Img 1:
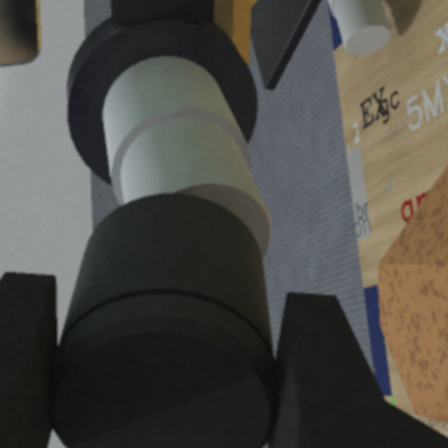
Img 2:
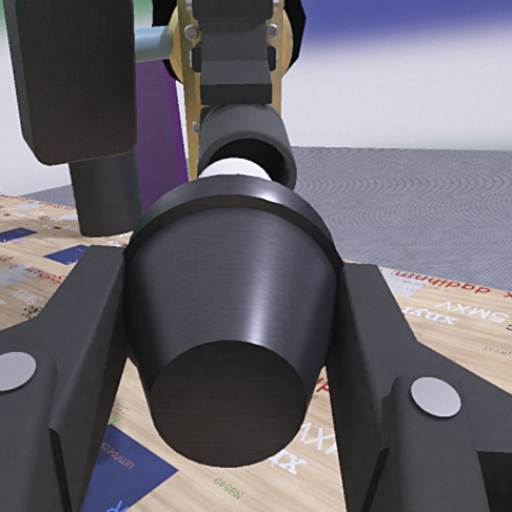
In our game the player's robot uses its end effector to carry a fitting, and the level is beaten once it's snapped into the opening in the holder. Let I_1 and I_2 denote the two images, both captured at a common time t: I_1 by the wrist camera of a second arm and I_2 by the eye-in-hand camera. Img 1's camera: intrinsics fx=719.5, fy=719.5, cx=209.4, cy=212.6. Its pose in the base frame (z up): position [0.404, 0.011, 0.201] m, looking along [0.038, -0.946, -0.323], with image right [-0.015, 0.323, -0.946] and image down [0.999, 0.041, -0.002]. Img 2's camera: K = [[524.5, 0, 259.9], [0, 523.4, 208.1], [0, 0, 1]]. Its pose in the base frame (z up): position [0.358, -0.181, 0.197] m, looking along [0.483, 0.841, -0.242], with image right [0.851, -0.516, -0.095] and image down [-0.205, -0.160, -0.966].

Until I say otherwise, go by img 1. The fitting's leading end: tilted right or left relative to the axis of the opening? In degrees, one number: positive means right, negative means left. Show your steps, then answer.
Leading end at (203, 243)
50 mm back along its center line: (158, 93)
If it were straight, that would be at (205, 102)
The difference has a component of 47.8 px left
At about 5.33 px/mm, that's 47.8 / 5.33 = 9.0 mm
Its tail end leans asin(9.0 / 50) = 10° that way, so its leading end points right
So: 10
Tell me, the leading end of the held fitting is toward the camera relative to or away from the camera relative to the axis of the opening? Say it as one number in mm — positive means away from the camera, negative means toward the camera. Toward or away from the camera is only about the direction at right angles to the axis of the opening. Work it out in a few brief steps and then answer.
Img 1: leading end at (203, 243), opening at (173, 270)
Img 2: leading end at (234, 196), opening at (247, 177)
Let g be the gap along the axis, d the offset away from img 1's camera, and s the offset to the right in img 1
s ≈ 3.7 mm
In img 1 it looks 3.8 mm out along the axis: 0.57 g - 0.82 d + 0.03 s = 3.8
In img 2 it looks -3.4 mm across the axis (right is positive): 0.99 d - 0.11 s = -3.4
Solving: g = 2.1 mm, d = -3.0 mm
So: -3.0
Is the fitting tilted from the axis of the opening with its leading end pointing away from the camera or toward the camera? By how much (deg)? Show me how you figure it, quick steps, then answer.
Leading end at (203, 243)
50 mm back along its center line: (158, 93)
If it were straight, that would be at (205, 102)
The difference has a component of 8.1 px toward the camera
At about 5.04 px/mm, that's 8.1 / 5.04 = 1.6 mm
Its tail end leans asin(1.6 / 50) = 2° that way, so its leading end points away from the camera
So: Away, 2 deg
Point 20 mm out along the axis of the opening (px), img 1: (179, 196)
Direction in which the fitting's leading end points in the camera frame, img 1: [0.18, 0.53, -0.83]
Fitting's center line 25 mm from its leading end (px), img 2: (233, 239)
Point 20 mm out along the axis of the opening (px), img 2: (251, 223)
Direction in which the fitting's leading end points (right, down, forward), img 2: [-0.04, -0.33, 0.94]
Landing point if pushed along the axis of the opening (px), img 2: (234, 192)
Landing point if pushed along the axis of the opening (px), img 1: (203, 252)
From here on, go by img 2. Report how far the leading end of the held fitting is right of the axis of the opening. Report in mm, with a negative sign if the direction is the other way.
-3.3
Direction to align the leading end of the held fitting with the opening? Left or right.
Right
